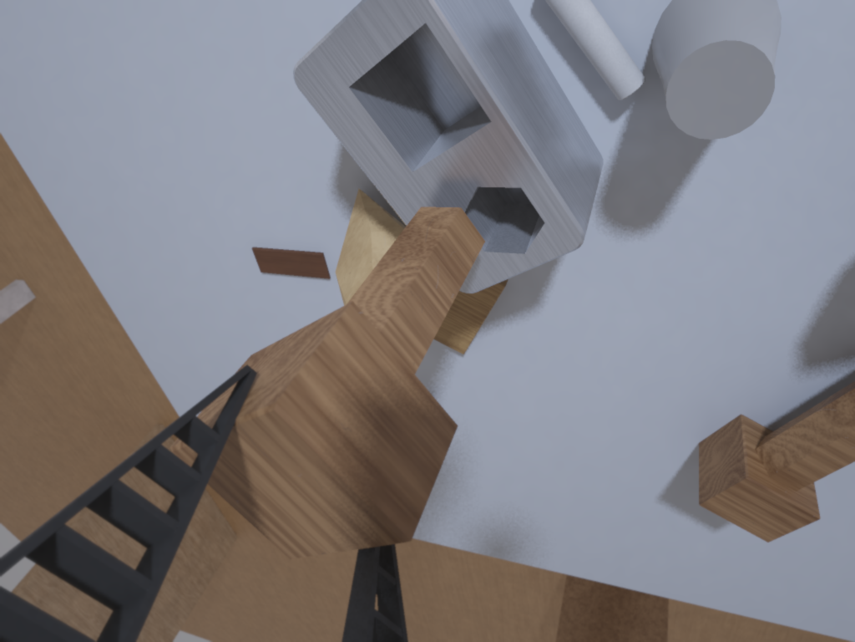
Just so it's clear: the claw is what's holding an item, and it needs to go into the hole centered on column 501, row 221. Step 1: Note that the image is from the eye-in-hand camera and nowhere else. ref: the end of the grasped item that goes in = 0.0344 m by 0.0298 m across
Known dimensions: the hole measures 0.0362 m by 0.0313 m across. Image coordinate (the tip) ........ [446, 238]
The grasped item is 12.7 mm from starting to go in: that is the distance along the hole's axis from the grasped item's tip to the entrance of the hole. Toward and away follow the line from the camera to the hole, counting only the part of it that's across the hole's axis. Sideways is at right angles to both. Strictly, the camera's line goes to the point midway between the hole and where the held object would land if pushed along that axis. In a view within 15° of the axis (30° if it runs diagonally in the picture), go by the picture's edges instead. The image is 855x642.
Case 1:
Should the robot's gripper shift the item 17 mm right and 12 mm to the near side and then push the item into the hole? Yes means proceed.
No. Tilt the item's tail end 2.6° to the far side, pivoting on its tip. Then make that move, and slide it straight in.
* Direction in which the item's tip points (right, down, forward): [0.33, -0.58, 0.74]
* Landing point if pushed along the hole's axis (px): [455, 223]
